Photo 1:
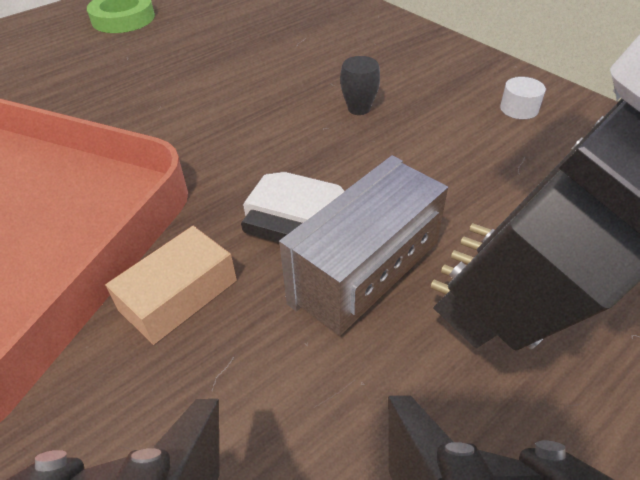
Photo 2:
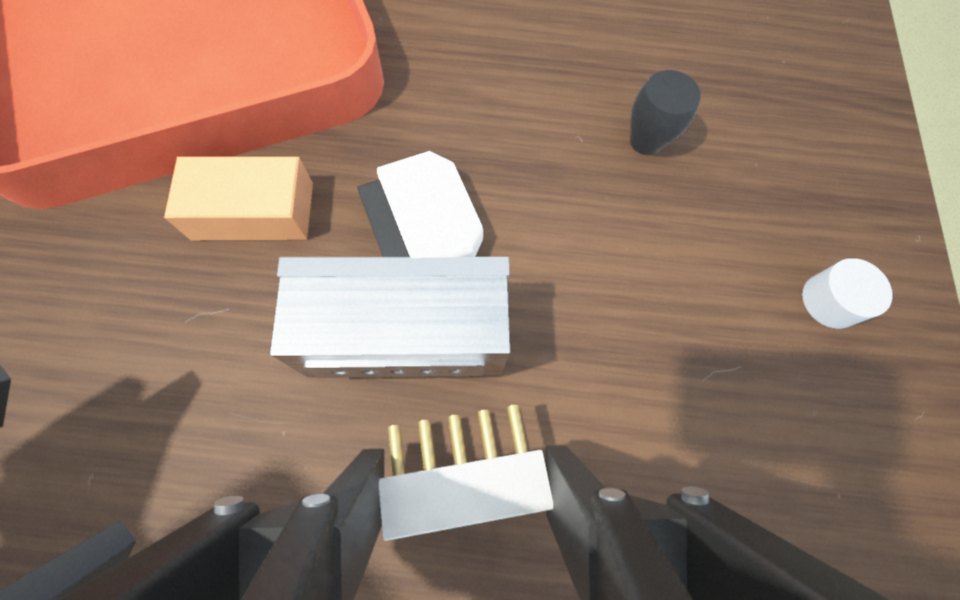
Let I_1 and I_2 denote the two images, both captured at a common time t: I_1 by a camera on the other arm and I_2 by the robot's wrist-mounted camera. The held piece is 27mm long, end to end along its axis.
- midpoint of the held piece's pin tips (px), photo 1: x=452, y=254
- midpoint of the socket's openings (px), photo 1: x=398, y=262
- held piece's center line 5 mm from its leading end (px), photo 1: x=466, y=259
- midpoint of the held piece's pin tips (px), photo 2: x=454, y=416
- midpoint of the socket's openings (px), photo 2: x=398, y=371
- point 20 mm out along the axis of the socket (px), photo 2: x=395, y=447
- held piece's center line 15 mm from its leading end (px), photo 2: x=462, y=474
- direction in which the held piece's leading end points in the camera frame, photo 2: [-0.17, -0.91, 0.38]
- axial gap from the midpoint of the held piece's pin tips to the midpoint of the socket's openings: 12.3 mm
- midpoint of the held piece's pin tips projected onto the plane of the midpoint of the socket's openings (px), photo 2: x=454, y=370
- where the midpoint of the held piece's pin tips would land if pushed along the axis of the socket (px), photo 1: x=424, y=237
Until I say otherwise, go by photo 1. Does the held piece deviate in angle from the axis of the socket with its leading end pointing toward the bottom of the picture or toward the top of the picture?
down
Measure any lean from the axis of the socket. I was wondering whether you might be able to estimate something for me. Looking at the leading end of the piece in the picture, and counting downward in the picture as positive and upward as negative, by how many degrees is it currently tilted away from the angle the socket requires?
+9.2°
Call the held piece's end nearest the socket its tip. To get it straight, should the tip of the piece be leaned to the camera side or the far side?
Lean it 2.2° to the far side.
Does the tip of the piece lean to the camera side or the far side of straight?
It leans to the camera side, by 2.2°.
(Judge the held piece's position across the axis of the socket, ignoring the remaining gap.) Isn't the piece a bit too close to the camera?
No
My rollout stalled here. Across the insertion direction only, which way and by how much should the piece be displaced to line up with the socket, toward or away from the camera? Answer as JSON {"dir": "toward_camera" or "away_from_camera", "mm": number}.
{"dir": "toward_camera", "mm": 9.2}
